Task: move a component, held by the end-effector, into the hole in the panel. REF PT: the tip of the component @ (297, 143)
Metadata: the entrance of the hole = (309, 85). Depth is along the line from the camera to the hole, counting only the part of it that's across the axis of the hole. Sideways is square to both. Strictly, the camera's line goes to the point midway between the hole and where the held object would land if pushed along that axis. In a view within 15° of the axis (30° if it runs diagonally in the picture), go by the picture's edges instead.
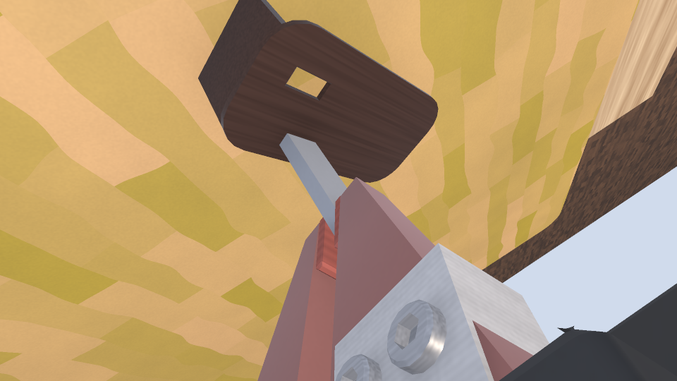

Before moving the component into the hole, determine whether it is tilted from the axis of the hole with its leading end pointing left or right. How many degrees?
0°
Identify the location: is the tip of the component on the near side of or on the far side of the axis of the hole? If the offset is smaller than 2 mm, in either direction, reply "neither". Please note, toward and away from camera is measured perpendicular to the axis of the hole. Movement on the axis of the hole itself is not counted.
far side
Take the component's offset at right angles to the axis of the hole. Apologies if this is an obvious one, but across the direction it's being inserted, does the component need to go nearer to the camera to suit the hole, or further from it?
nearer
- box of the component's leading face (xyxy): [279, 133, 315, 153]
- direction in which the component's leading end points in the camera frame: [-0.46, -0.68, 0.58]
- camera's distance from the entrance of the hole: 9.2 cm
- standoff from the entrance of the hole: 1 mm
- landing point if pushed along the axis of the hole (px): (296, 140)
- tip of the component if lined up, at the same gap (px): (311, 87)
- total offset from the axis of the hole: 15 mm
